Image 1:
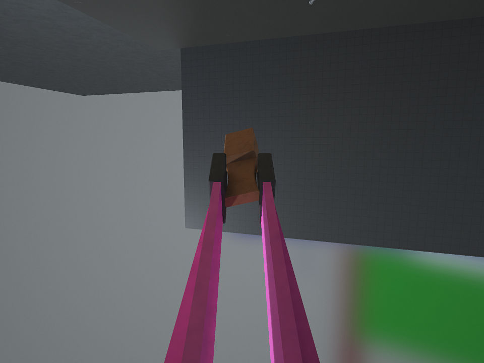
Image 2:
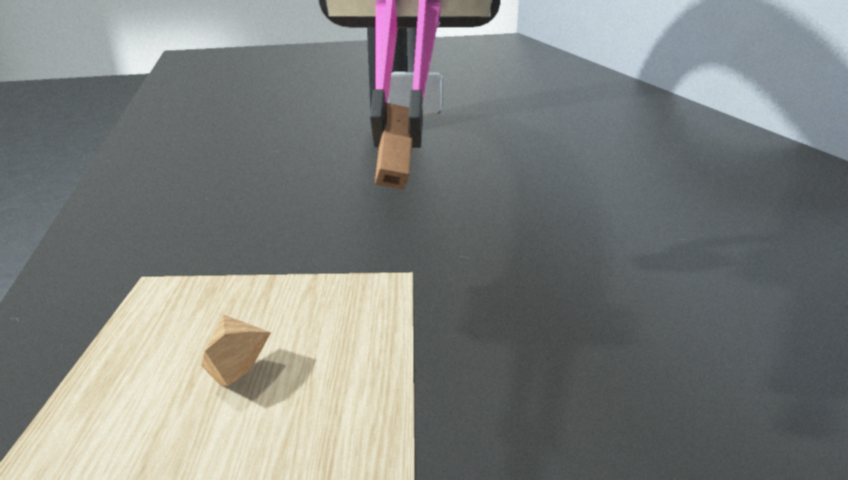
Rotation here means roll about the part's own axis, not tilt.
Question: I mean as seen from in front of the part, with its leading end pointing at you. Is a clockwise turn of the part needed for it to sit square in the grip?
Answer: No
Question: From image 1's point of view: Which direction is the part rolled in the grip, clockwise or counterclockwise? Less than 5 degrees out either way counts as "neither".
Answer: Counterclockwise
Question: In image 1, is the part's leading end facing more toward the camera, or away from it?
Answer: Away
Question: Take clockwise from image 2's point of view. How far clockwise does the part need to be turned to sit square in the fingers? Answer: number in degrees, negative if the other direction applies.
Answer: -16
